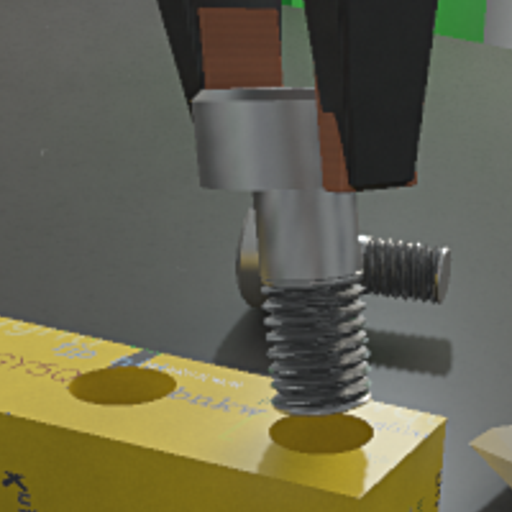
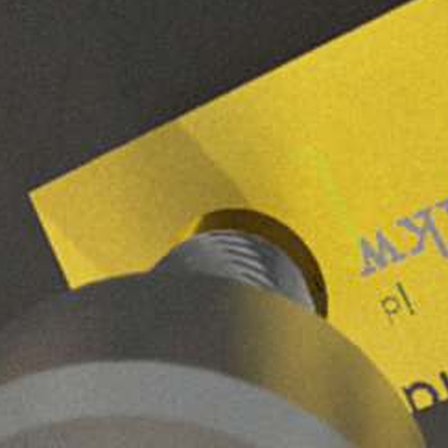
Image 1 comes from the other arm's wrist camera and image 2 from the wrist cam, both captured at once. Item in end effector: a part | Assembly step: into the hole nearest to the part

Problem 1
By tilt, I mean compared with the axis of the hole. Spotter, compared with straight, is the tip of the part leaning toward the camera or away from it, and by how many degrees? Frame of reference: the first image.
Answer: Toward the camera, 10°

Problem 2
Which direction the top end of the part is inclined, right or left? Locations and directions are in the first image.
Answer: It is inclined to the left.

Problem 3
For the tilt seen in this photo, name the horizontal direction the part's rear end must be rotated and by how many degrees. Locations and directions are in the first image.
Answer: Right, 7°
